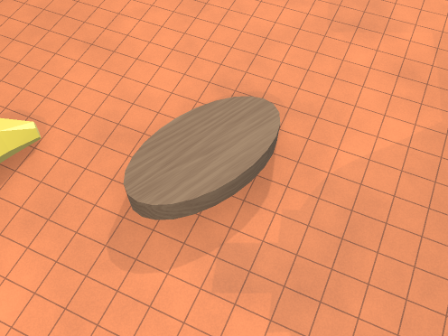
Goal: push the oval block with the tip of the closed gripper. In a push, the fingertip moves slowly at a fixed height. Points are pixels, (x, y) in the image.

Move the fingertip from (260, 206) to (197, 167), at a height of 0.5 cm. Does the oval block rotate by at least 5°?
Yes
